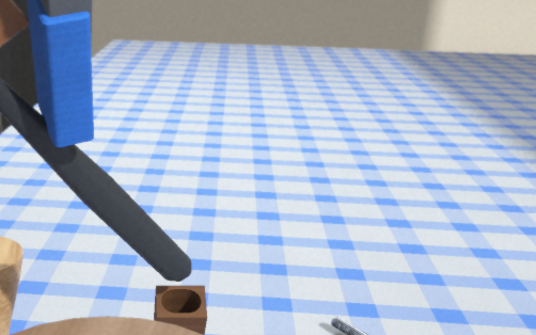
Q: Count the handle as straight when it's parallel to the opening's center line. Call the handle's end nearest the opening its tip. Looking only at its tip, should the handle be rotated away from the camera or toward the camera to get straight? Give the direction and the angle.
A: Toward the camera, 11°
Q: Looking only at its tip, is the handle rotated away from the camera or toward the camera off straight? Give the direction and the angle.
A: Away from the camera, 11°
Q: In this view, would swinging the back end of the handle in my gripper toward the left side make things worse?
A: Yes
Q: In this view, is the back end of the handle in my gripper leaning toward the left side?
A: Yes
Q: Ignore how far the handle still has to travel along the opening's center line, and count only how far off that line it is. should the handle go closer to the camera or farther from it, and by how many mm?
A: closer to the camera, 1.9 mm
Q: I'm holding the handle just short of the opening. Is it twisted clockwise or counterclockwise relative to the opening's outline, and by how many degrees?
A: Counterclockwise, 18 degrees.
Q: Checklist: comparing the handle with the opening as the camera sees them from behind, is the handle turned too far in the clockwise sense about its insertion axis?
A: No
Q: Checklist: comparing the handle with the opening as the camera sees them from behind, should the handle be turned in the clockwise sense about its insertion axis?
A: Yes
